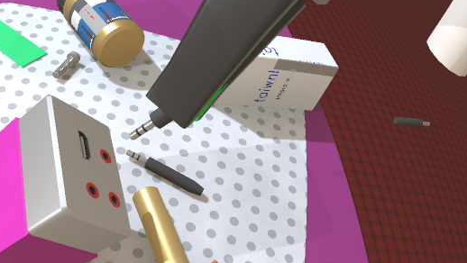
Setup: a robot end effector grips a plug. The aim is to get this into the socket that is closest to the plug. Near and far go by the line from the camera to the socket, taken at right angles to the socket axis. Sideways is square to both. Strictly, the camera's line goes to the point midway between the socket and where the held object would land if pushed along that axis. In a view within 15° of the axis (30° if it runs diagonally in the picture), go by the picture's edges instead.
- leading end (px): (131, 137)
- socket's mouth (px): (105, 156)
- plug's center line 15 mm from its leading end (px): (157, 119)
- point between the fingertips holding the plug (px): (175, 107)
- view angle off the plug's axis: 62°
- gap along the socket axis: 0.0156 m
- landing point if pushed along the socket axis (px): (104, 155)
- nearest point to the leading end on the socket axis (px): (132, 138)
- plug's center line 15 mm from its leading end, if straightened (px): (158, 119)

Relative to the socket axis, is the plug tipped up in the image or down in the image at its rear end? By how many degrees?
0°
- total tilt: 4°
